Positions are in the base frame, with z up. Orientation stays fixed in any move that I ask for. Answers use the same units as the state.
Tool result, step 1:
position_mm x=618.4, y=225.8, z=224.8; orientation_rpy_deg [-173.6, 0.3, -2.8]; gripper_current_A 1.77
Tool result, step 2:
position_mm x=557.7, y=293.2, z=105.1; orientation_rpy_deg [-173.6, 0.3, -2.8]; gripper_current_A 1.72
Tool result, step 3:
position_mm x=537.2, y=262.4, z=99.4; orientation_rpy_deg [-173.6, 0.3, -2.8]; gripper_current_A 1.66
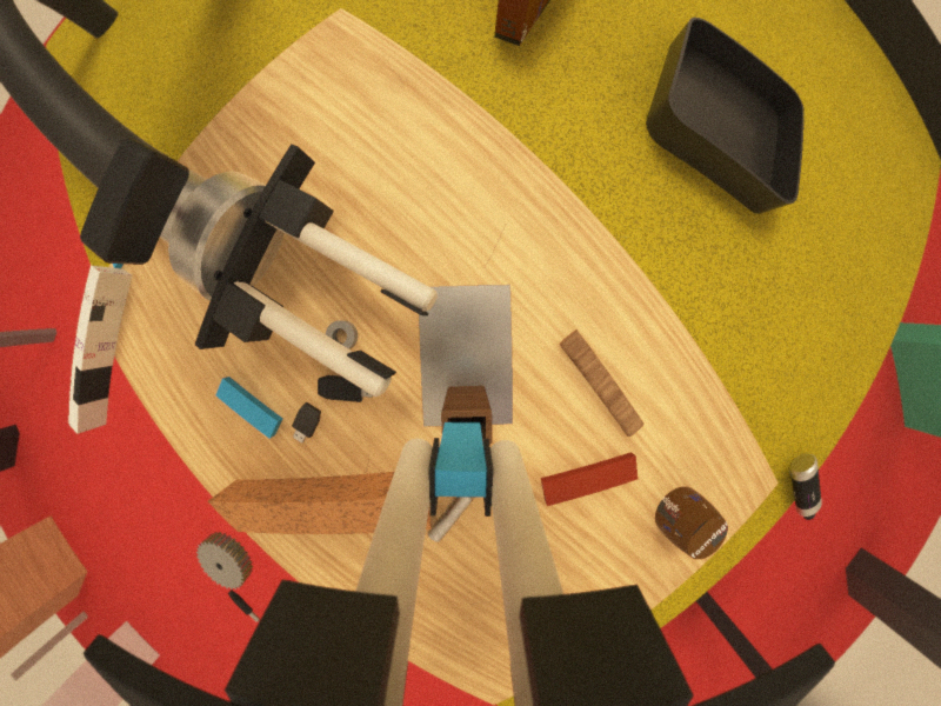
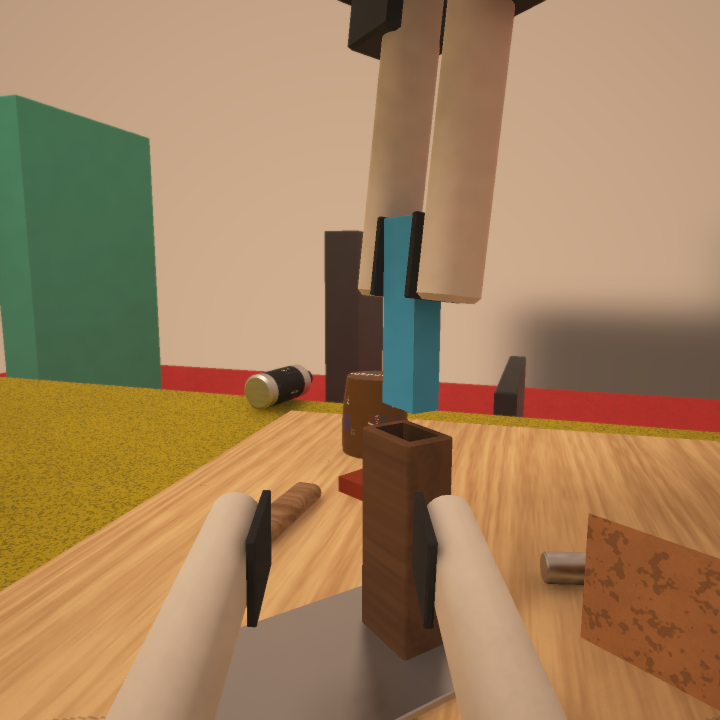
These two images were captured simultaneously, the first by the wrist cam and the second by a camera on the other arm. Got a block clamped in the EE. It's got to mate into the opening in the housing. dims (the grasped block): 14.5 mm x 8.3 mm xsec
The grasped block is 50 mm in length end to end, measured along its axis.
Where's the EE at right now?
x=537.2, y=262.4, z=99.4
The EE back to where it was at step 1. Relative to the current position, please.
x=81.2, y=-36.6, z=125.4
